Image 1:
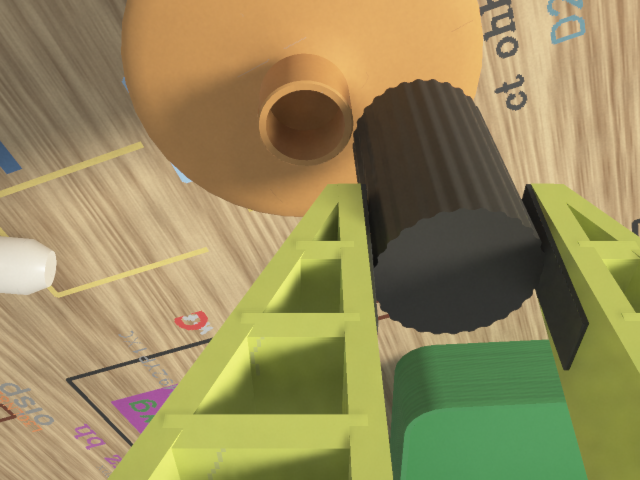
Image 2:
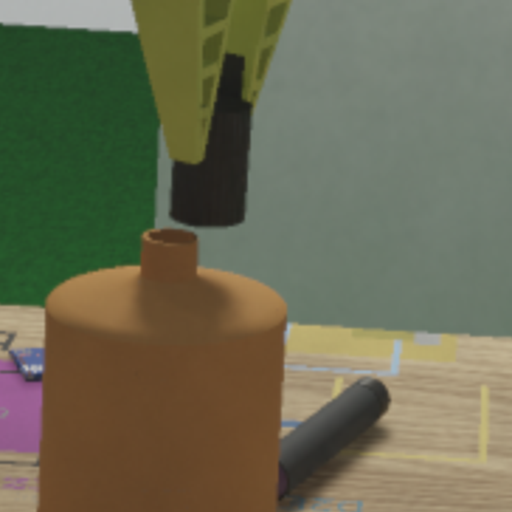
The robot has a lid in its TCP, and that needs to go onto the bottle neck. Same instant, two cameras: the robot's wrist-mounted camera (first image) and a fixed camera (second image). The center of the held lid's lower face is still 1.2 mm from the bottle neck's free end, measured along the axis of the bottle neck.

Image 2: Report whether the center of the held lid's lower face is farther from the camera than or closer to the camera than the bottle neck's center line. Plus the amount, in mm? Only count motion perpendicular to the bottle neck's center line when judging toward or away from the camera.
Farther, 14.9 mm
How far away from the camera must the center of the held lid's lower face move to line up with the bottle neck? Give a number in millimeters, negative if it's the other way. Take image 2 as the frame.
-14.9
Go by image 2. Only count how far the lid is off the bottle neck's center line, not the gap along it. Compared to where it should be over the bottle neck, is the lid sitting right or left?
right
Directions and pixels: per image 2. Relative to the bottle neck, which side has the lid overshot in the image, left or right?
Right
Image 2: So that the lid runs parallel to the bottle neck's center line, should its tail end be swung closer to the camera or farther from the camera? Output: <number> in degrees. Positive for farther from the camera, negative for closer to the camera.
0.4
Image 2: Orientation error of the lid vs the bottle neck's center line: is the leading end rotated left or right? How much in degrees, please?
Left, 0.8°
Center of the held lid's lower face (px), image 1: (417, 139)
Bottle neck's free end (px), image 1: (305, 126)
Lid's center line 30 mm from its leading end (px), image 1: (455, 269)
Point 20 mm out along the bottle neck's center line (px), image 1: (307, 201)
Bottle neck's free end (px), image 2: (170, 236)
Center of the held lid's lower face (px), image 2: (207, 216)
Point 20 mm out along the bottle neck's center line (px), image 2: (174, 162)
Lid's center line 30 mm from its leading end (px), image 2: (214, 108)
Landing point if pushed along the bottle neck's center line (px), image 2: (206, 221)
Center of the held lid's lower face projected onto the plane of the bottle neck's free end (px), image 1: (416, 135)
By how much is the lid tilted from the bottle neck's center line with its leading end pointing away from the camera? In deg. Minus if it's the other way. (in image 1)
-0.9
